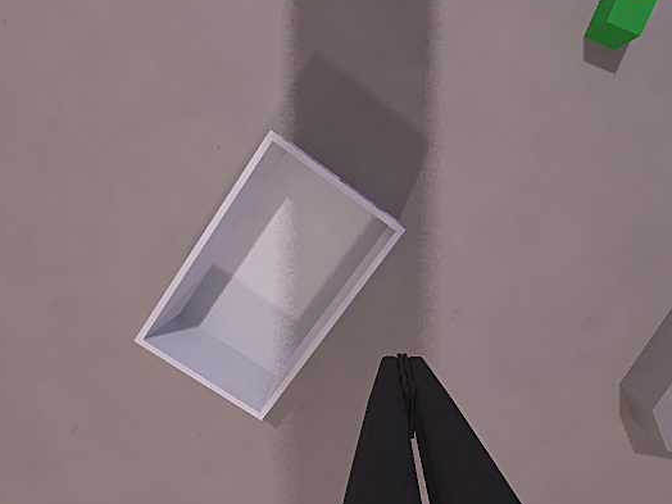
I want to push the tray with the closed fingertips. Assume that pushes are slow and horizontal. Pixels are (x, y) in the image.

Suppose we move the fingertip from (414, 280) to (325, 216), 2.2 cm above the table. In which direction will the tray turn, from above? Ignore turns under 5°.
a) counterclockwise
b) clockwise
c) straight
a
